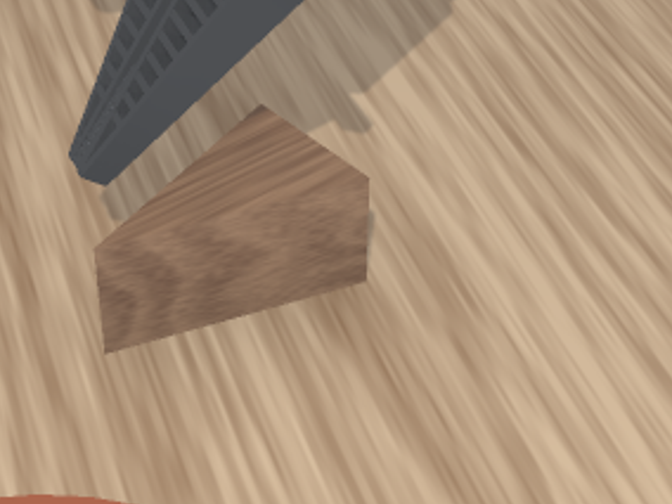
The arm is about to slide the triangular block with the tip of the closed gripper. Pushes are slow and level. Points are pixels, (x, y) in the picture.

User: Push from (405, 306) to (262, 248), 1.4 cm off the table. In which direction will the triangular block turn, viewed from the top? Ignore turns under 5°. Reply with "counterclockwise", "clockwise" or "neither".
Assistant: counterclockwise
